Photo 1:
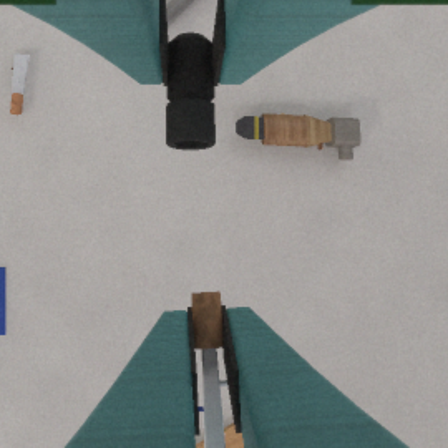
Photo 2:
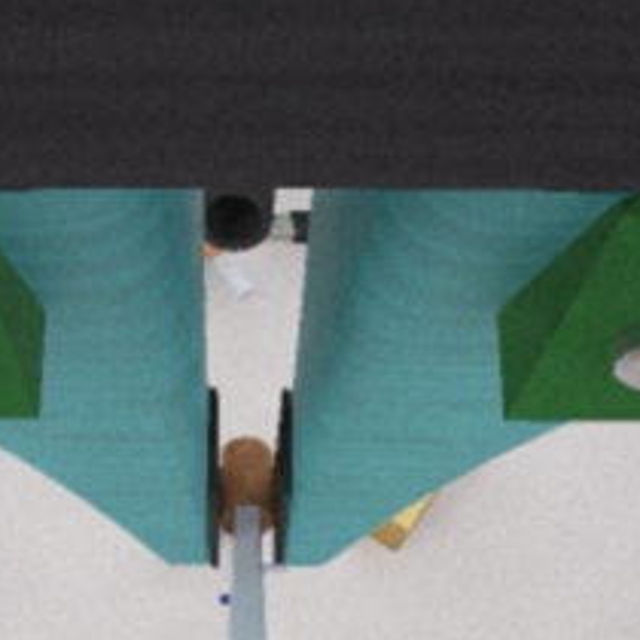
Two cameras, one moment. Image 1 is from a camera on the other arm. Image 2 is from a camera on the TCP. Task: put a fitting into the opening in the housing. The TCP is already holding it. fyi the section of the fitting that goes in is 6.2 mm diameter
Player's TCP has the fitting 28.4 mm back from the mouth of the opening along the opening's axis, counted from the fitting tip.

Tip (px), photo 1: [205, 292]
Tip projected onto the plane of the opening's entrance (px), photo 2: [255, 300]
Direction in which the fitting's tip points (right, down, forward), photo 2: [0.02, -0.78, 0.62]
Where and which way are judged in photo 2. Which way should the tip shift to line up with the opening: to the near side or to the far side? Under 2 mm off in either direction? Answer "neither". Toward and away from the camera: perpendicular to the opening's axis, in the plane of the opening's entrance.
Near side
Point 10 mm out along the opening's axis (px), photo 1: [191, 194]
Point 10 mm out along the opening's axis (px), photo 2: [228, 269]
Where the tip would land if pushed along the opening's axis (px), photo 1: [204, 157]
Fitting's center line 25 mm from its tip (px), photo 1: [213, 429]
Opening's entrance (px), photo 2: [233, 220]
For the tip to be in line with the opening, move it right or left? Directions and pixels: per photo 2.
Left
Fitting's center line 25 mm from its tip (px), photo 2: [246, 627]
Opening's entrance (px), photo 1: [190, 145]
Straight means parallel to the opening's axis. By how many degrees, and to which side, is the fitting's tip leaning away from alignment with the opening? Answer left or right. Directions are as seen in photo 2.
3 degrees, left
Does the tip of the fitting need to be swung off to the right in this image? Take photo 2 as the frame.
Yes.
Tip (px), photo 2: [246, 453]
